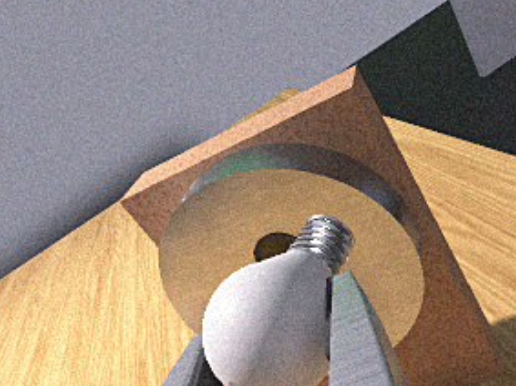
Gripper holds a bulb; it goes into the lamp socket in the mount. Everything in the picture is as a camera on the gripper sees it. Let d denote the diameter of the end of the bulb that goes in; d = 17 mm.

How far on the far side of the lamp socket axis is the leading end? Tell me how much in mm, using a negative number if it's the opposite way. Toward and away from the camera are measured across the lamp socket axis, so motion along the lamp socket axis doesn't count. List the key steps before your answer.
Leading end at (330, 233), lamp socket at (281, 256)
Gap along the axis ≈ 41.5 mm
Pushed straight in, it lands at (341, 170)
Its miss has a component of 97.5 px closer to the camera
Scale that way ≈ 2.03 px/mm
Offset = 97.5 / 2.03 = 48.0 mm
So: -48.0
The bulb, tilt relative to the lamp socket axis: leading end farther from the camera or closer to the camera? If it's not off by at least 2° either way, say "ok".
closer
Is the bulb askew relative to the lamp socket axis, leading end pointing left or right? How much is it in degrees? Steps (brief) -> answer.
Leading end at (330, 233)
50 mm back along its center line: (250, 367)
If it were straight, that would be at (309, 359)
The difference has a component of 54.9 px left
At about 4.2 px/mm, that's 54.9 / 4.2 = 13.1 mm
Its rear end leans asin(13.1 / 50) = 15° that way, so its leading end points right
So: 15° right
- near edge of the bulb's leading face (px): (333, 216)
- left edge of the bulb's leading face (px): (308, 223)
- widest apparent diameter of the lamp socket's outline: 43 px
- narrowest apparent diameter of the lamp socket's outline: 33 px
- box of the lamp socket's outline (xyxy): [260, 239, 302, 273]
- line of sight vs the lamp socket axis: 40°
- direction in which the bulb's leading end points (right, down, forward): [0.40, -0.63, 0.67]
